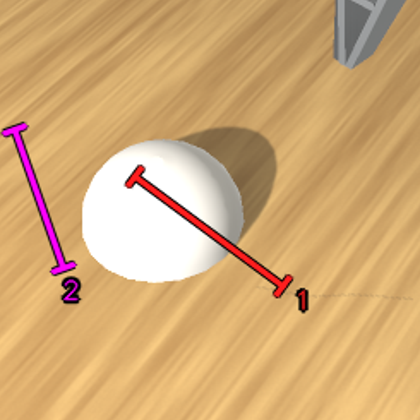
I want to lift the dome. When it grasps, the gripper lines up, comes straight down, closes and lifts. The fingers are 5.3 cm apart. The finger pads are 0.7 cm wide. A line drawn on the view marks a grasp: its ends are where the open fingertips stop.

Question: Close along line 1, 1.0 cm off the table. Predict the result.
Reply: A finger hits the dome on the way in.
